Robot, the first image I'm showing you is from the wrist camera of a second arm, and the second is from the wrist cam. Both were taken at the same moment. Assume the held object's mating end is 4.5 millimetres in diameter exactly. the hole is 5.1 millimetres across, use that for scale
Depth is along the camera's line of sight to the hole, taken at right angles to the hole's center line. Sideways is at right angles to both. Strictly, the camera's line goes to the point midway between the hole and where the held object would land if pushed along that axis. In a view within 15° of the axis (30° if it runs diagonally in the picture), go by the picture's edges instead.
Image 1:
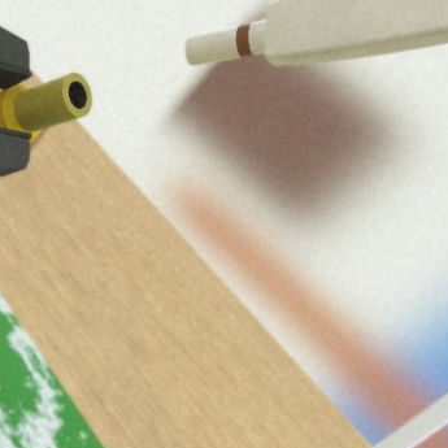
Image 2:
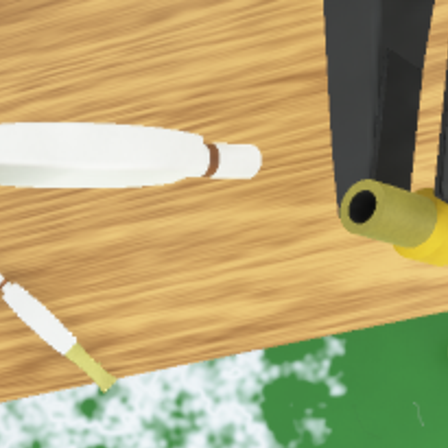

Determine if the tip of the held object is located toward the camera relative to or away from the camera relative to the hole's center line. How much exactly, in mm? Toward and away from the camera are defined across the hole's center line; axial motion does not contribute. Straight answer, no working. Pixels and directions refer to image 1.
toward, 1.5 mm

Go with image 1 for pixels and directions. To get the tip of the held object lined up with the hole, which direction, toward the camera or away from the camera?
away

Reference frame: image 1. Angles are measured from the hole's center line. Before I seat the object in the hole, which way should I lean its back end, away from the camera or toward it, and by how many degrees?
Toward the camera, by 7 degrees.

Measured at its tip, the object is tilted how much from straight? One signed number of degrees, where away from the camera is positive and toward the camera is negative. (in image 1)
-7°

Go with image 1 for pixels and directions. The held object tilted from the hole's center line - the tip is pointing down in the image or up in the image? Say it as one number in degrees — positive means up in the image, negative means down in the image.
7

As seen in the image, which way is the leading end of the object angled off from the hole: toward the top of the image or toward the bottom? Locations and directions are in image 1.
top
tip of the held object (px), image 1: [190, 51]
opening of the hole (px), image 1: [77, 95]
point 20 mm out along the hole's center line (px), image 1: [168, 64]
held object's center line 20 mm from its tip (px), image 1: [327, 24]
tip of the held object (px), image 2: [250, 161]
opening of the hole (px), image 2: [362, 206]
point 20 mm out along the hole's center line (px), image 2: [275, 181]
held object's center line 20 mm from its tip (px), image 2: [141, 158]
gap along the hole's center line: 25.4 mm
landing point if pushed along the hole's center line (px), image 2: [362, 195]
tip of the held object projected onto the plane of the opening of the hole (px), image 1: [71, 92]
